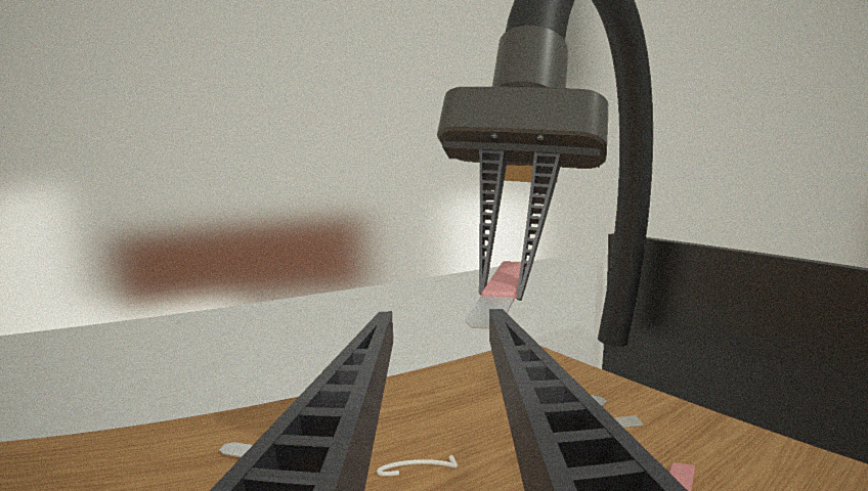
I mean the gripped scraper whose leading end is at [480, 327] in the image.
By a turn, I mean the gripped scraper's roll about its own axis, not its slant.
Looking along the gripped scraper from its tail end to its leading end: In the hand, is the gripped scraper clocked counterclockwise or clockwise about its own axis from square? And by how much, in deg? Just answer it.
4.0 degrees clockwise
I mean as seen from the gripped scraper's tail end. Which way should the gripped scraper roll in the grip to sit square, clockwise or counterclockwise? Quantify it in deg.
4.0 degrees counterclockwise
